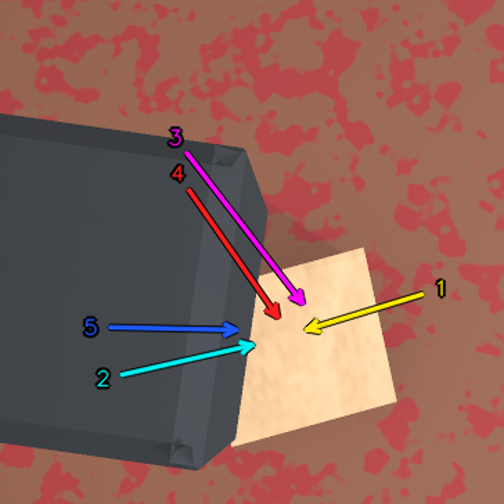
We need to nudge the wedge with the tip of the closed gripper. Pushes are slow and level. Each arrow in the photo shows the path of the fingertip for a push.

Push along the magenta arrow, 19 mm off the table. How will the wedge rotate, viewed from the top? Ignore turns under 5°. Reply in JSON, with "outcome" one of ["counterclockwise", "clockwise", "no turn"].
{"outcome": "clockwise"}

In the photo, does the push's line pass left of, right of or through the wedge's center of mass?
Right of it

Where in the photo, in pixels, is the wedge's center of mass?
(288, 333)

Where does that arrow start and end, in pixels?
From (186, 153) to (302, 302)
